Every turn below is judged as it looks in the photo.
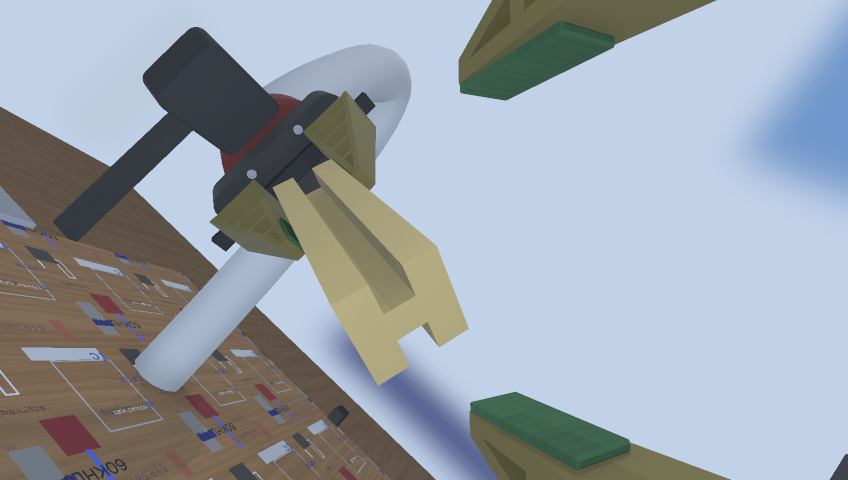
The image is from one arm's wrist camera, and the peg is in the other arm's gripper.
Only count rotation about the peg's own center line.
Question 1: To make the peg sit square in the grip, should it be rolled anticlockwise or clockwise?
Anticlockwise
